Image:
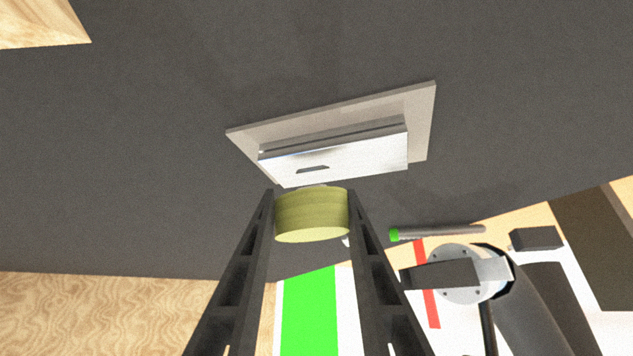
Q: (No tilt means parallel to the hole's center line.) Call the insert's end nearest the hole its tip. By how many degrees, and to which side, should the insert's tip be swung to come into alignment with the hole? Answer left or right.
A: 2 degrees, right
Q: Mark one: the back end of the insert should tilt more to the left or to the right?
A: left
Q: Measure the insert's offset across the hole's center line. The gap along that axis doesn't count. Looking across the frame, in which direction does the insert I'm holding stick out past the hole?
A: To the left.
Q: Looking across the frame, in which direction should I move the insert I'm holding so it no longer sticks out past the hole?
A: To the right.
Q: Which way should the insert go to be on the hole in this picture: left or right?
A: right
